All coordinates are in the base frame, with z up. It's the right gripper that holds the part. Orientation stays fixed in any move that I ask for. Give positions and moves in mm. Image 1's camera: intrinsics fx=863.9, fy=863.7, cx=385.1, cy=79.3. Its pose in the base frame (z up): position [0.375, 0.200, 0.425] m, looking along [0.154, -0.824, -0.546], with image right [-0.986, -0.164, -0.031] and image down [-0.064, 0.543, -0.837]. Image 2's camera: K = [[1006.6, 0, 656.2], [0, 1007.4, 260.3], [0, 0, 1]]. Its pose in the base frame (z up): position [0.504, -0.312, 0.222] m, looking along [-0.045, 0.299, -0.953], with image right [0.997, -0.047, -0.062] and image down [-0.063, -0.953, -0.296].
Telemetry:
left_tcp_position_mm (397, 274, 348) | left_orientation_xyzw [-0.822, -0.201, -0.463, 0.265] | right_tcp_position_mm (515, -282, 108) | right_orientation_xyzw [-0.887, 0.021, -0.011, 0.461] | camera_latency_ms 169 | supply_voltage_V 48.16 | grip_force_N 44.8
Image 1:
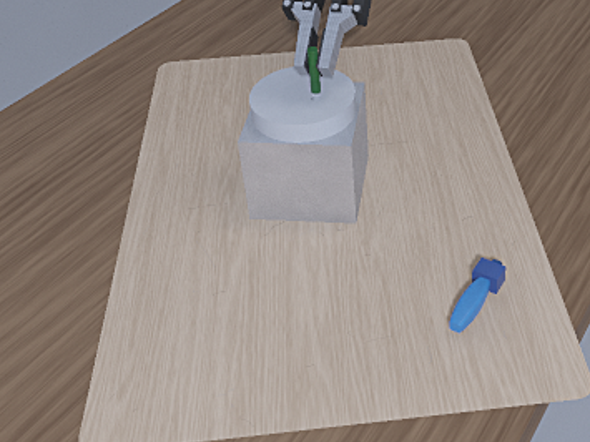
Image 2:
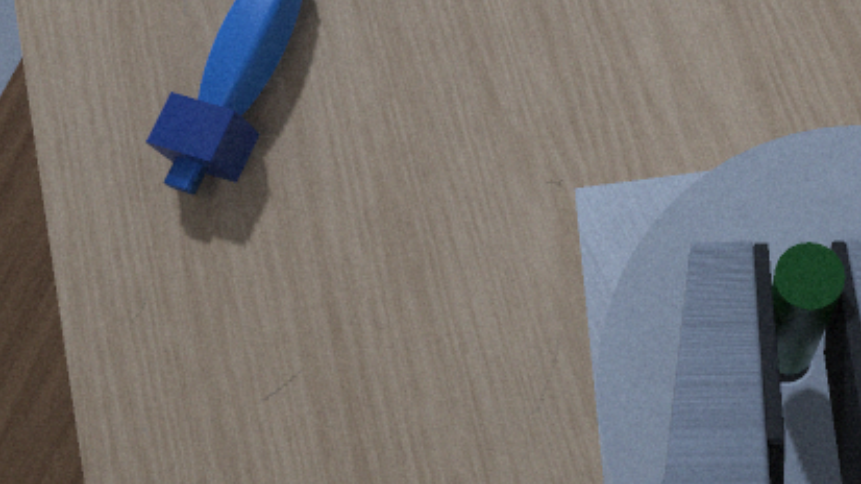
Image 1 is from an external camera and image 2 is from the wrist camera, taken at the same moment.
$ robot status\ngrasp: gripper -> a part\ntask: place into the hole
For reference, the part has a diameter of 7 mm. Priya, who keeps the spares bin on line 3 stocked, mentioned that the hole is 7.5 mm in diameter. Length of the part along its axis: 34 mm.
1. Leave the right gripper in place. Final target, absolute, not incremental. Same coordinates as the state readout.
(515, -282, 108)
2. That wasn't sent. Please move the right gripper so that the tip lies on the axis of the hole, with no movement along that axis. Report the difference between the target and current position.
(0, 0, 0)
